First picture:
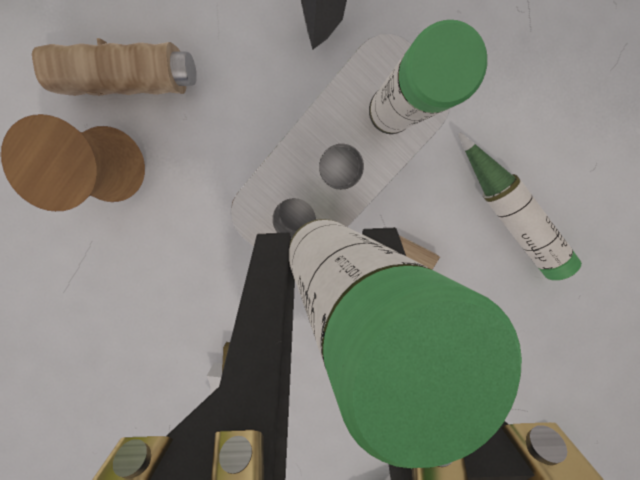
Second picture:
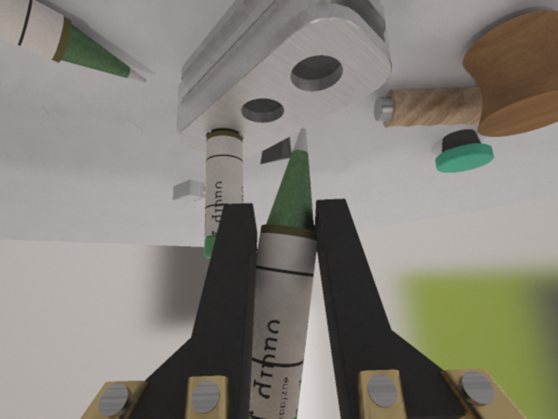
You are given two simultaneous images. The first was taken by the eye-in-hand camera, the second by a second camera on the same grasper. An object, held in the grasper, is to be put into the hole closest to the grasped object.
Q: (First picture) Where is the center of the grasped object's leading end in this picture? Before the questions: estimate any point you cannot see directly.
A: (305, 234)
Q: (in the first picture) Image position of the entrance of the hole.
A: (294, 220)
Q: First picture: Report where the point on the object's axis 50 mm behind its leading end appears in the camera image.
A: (336, 269)
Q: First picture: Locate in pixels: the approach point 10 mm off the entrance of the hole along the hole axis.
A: (291, 224)
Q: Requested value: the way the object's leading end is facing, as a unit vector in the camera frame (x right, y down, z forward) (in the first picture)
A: [-0.17, -0.16, 0.97]
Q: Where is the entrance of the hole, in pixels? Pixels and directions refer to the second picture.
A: (316, 74)
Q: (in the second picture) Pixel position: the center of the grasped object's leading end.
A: (303, 129)
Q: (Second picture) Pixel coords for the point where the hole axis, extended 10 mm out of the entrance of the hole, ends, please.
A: (318, 100)
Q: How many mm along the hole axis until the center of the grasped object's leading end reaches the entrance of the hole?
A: 22 mm
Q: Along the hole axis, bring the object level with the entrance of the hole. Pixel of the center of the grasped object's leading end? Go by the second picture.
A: (299, 72)
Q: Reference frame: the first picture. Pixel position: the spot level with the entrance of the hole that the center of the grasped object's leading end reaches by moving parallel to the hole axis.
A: (308, 223)
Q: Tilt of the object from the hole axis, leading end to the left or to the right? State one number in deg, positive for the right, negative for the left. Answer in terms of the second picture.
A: 11
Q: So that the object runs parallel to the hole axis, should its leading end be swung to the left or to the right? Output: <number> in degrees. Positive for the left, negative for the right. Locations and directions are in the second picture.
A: 11
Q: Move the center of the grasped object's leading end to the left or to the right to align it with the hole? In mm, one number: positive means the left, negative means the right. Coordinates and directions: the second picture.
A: -6
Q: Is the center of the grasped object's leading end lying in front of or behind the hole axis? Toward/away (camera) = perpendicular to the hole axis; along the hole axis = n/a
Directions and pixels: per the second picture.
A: in front
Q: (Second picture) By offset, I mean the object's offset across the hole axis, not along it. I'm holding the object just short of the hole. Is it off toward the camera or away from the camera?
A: It's off toward the camera.
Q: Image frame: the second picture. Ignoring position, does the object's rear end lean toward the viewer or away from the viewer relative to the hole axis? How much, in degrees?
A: away, 1°
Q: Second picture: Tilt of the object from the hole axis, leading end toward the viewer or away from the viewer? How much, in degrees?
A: toward, 1°
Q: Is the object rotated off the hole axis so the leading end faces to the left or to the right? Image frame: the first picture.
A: left
